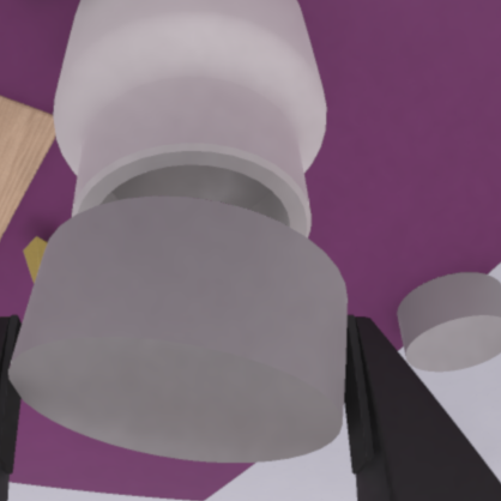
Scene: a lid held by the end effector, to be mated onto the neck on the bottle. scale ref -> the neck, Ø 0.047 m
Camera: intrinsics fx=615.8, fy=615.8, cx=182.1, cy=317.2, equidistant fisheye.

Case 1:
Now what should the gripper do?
Tilt the lid's tail end 9° right and 3° closer to the camera, pivoting on its leading end. Shift the lid 5.9 mm farther from the camera. Then push it straight on.
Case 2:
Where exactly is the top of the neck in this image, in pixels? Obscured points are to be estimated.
(191, 235)
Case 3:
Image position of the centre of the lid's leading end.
(192, 293)
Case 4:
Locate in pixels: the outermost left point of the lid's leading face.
(47, 276)
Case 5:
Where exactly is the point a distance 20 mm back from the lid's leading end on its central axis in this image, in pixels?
(174, 403)
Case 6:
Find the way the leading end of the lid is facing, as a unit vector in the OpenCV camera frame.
[0.15, -0.87, 0.47]
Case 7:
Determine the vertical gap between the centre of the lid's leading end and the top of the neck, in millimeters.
17.6 mm
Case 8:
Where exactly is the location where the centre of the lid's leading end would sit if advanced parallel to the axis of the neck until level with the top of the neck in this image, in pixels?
(191, 215)
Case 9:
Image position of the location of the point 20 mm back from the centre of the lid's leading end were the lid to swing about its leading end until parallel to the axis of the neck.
(193, 401)
